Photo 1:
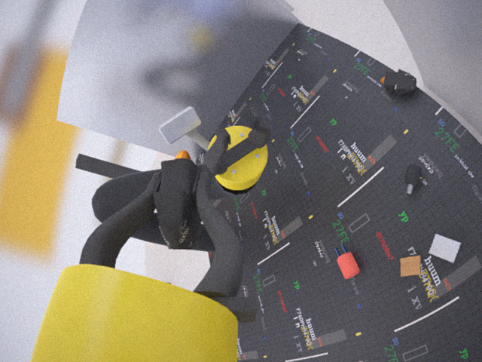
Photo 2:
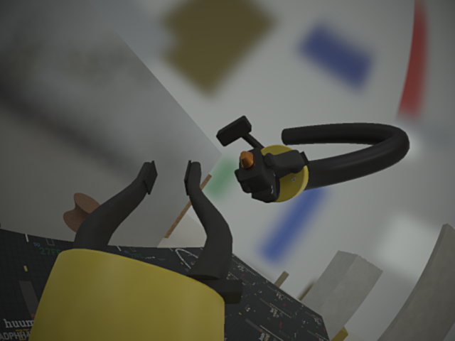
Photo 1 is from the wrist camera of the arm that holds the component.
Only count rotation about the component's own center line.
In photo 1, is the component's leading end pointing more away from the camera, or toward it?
Away
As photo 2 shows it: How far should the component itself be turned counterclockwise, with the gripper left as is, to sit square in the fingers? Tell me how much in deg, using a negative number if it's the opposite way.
9
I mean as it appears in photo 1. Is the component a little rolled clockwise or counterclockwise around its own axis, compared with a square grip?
Counterclockwise
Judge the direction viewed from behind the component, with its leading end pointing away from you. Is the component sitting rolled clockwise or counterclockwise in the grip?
Counterclockwise
